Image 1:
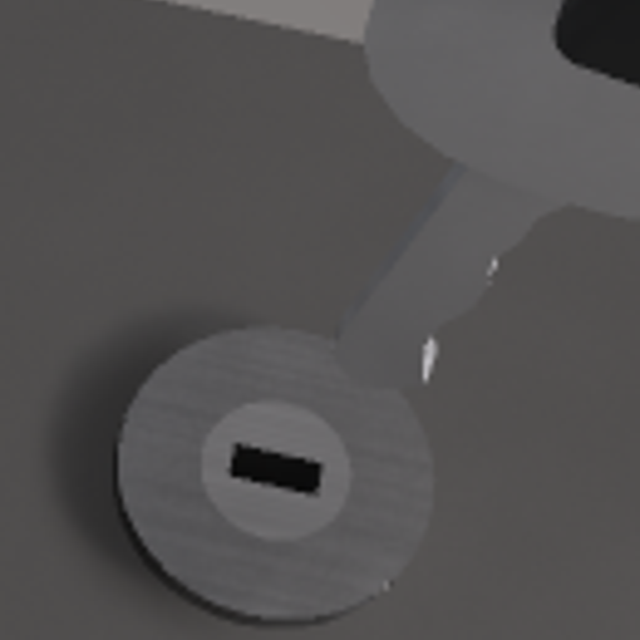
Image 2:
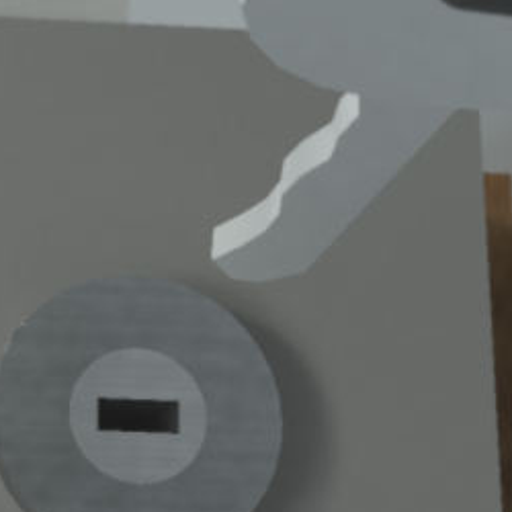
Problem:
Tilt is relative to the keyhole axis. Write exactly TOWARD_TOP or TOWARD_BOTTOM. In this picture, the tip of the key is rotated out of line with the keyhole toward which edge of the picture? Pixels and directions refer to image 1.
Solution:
TOWARD_TOP
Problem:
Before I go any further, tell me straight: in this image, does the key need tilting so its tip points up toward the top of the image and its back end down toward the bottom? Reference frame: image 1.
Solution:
No
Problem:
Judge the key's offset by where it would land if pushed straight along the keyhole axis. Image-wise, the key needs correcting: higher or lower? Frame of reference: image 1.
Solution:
Higher
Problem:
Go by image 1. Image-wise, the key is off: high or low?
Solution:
Low
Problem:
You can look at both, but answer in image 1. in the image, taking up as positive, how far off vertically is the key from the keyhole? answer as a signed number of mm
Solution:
-5 mm
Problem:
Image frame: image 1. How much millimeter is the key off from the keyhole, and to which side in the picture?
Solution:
1 mm to the left
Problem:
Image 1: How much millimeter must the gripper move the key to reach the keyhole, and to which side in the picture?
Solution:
1 mm to the right
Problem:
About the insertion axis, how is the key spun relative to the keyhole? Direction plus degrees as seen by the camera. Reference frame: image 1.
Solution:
CW 6°
